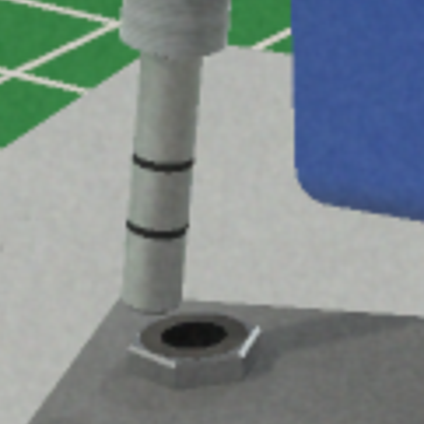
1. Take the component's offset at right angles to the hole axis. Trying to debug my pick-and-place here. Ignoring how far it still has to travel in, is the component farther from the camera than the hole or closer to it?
Closer
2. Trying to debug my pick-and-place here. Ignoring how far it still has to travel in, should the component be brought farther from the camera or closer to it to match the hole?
Farther
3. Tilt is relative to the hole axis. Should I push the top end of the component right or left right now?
Left
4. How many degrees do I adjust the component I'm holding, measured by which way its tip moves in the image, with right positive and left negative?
7.6°
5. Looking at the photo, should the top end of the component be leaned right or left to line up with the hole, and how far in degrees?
Left, 7.6°
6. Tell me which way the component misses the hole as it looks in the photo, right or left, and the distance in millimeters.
Left, 4 millimeters
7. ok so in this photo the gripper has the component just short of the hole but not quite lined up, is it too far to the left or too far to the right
too far to the left
